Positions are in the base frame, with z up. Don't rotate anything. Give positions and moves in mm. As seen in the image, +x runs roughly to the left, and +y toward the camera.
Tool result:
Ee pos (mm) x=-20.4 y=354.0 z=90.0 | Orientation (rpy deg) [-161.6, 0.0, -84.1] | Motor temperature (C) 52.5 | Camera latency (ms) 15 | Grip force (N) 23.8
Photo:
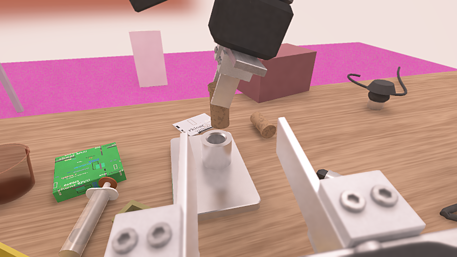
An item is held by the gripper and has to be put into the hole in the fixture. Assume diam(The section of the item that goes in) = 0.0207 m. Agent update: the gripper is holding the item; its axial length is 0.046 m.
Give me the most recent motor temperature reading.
52.5 C
